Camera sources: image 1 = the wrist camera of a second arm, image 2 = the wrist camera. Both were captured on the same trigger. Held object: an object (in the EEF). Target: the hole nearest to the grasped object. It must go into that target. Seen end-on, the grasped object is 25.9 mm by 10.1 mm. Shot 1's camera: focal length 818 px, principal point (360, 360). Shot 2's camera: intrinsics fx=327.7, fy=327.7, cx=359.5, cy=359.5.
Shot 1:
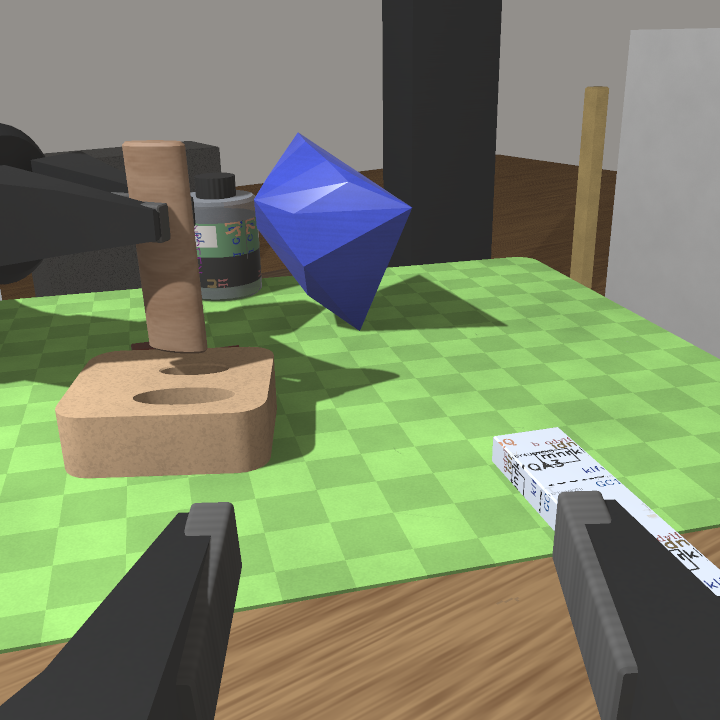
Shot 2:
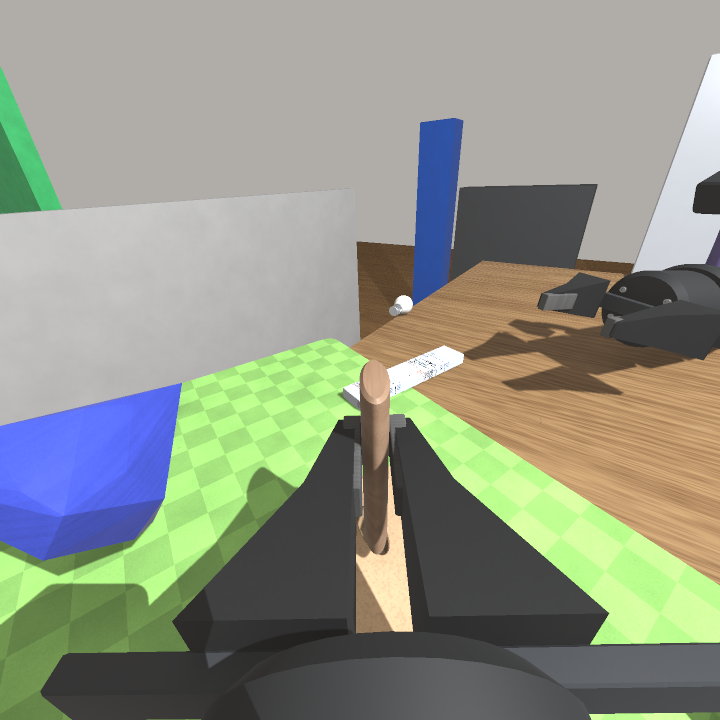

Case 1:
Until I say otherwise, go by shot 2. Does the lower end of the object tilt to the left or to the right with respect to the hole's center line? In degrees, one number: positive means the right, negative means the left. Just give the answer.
0
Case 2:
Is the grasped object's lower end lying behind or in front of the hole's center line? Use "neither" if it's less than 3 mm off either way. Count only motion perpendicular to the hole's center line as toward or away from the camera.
In front
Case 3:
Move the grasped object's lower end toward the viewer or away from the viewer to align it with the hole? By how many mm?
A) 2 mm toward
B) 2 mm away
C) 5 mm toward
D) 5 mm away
D
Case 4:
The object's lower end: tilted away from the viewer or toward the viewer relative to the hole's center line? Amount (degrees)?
1° away
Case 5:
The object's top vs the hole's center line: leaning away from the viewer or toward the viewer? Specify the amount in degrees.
1° toward
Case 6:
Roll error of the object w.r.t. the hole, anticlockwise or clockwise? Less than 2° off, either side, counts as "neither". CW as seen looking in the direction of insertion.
Clockwise
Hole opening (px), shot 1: (194, 369)
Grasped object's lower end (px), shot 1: (178, 349)
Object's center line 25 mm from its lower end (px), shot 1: (171, 288)
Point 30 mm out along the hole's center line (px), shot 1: (187, 297)
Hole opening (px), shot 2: (371, 527)
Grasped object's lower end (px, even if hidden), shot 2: (375, 526)
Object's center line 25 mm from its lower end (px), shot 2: (375, 489)
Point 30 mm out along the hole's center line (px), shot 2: (370, 484)
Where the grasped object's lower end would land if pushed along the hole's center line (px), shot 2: (375, 538)
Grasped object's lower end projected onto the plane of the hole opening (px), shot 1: (180, 369)
